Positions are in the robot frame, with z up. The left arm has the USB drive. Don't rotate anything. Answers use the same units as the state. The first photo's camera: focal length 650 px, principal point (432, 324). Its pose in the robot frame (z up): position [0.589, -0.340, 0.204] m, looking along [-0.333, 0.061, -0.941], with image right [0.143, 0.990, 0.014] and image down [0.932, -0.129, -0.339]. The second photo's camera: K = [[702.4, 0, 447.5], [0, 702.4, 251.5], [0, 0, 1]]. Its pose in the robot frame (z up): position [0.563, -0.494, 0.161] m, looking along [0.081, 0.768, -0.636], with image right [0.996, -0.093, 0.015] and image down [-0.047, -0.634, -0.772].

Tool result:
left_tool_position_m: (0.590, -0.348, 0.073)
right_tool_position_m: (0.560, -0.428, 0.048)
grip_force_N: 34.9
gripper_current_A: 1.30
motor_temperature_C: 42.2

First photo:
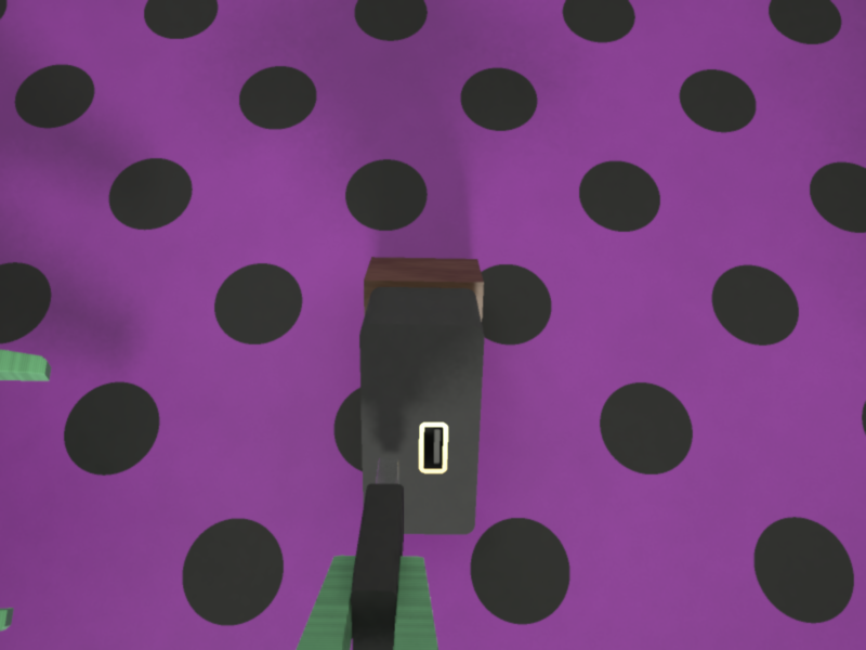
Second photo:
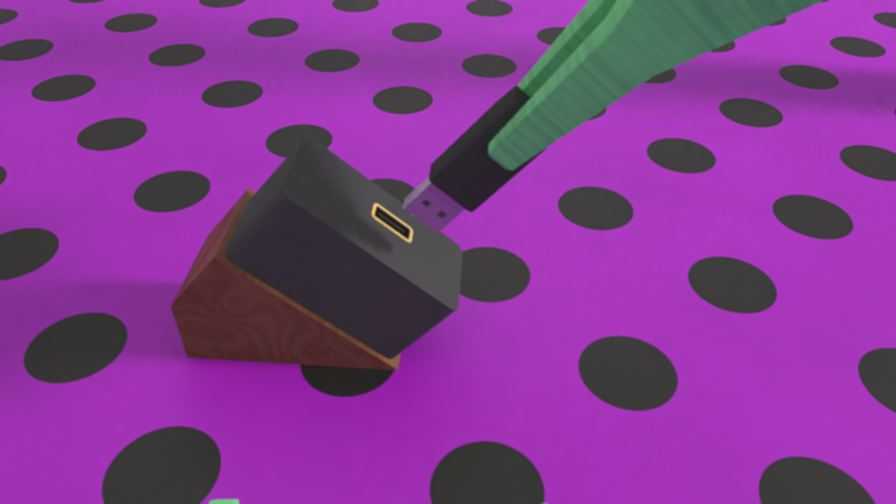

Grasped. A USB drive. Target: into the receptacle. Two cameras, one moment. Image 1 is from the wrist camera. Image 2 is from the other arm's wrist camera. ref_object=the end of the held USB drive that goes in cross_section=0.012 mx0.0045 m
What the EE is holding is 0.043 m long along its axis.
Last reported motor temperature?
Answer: 42.2 C
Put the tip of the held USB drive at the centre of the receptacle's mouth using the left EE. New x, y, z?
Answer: (0.583, -0.336, 0.063)
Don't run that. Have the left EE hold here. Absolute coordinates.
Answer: (0.590, -0.348, 0.073)
